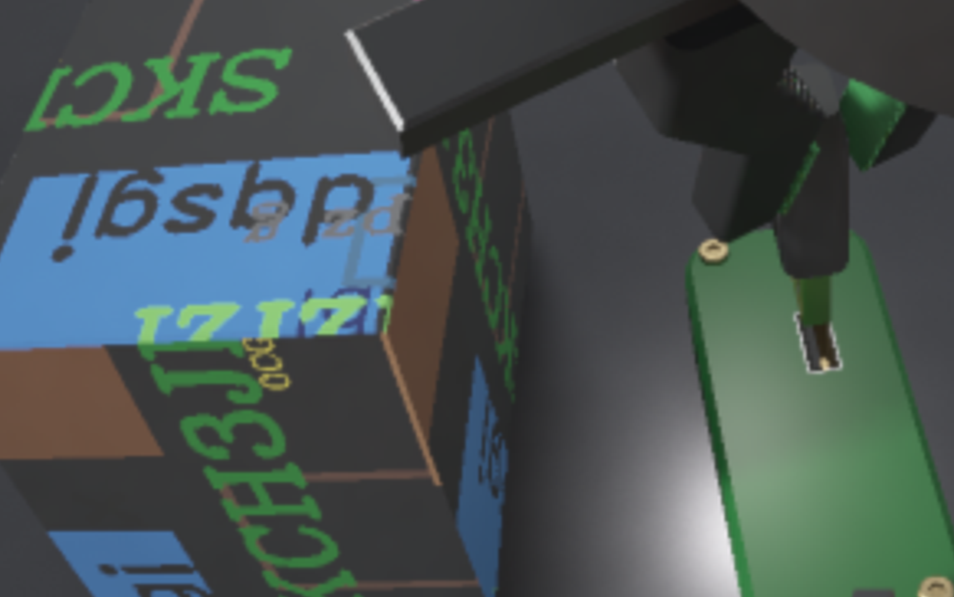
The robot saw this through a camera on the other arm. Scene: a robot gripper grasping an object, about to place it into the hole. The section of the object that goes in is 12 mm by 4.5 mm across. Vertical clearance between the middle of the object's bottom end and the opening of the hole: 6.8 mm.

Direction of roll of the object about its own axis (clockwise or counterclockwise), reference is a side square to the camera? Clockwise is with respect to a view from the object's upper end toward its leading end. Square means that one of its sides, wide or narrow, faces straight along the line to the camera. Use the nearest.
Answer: Counterclockwise
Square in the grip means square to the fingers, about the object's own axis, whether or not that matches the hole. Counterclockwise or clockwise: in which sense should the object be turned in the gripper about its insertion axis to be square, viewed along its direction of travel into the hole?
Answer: Counterclockwise
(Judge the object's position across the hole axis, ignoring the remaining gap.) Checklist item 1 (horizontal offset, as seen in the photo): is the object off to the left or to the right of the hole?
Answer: Left
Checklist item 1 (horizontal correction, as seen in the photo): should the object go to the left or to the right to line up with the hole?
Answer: Right
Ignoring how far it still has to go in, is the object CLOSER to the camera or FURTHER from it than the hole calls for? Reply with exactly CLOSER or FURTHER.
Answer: FURTHER
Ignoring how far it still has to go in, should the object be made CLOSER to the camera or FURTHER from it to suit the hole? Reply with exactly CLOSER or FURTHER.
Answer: CLOSER
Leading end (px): [810, 297]
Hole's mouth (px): [817, 340]
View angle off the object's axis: 42°
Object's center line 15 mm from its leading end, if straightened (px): [808, 229]
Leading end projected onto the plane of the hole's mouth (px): [811, 326]
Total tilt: 0°
